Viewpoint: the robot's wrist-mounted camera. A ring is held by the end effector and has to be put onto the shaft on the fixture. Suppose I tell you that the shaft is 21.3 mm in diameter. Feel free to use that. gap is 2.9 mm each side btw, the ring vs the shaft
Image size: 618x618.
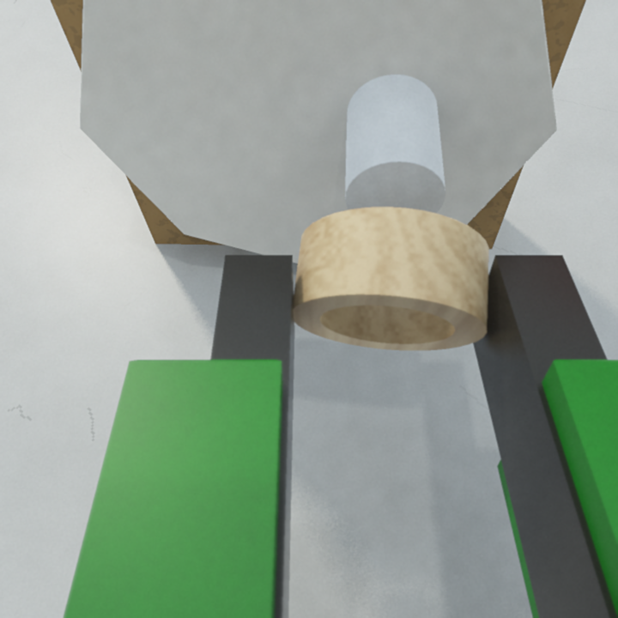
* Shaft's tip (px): (394, 198)
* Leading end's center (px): (392, 250)
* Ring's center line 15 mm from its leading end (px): (386, 318)
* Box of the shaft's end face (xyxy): [345, 161, 445, 229]
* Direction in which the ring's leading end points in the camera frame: [0.12, -0.95, 0.29]
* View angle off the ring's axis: 66.4°
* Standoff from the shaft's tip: 10.9 mm
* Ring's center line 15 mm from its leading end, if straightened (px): (394, 310)
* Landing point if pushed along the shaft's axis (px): (391, 210)
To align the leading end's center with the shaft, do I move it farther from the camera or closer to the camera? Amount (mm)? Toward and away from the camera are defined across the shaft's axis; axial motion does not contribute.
Closer, 4.0 mm
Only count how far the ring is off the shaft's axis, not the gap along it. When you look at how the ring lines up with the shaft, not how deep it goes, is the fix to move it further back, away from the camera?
No
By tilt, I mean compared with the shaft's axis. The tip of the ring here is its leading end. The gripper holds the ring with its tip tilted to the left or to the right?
The tip is tilted to the right.
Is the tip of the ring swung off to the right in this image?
Yes.
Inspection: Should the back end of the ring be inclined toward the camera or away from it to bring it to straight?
The back end should be inclined 13.6° toward the camera.
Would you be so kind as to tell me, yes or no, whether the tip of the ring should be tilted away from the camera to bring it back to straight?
Yes
